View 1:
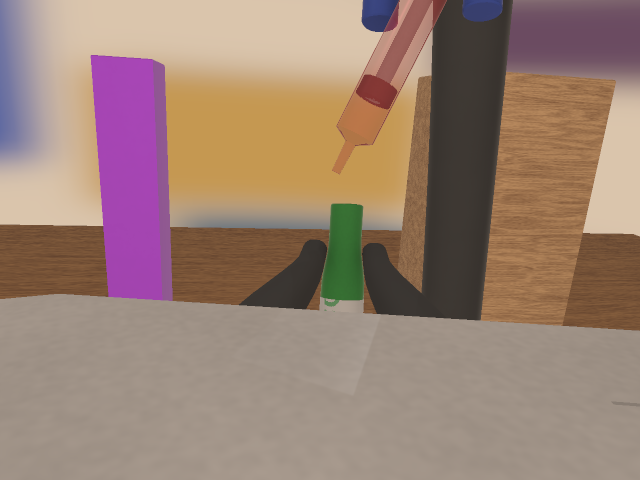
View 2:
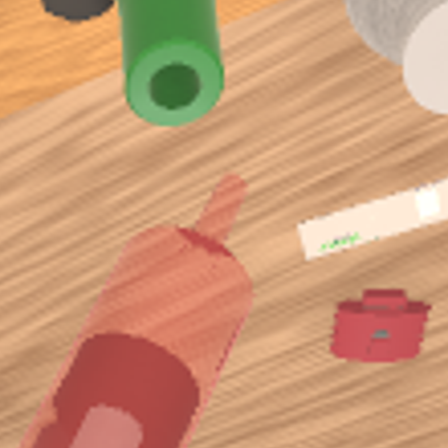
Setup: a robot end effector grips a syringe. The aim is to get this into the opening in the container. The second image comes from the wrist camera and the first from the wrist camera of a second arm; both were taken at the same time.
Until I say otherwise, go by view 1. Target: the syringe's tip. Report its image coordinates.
(335, 172)
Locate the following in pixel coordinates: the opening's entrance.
(347, 204)
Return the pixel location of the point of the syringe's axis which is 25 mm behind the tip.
(368, 107)
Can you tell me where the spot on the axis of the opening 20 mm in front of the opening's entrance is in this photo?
(350, 146)
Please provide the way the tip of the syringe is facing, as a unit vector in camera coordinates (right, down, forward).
[-0.45, 0.89, 0.10]
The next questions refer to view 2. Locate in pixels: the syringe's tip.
(234, 184)
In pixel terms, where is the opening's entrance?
(174, 87)
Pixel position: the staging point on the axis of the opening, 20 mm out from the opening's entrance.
(186, 216)
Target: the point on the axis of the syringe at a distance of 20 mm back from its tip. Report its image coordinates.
(167, 320)
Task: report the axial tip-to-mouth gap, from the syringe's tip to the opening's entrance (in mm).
11.6
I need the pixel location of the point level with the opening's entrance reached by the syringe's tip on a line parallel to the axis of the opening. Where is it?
(225, 113)
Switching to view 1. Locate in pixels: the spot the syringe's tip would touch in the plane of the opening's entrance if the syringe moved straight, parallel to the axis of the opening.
(333, 205)
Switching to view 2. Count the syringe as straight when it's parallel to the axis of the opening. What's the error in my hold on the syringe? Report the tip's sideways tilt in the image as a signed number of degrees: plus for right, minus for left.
25°
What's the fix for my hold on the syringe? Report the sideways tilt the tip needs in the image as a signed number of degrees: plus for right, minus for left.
-25°
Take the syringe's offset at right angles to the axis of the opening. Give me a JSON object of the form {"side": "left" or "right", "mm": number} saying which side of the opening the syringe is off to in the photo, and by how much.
{"side": "right", "mm": 5.2}
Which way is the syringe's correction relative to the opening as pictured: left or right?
Left
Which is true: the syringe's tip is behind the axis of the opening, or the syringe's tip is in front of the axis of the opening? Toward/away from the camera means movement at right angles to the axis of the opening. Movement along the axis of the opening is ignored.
Behind
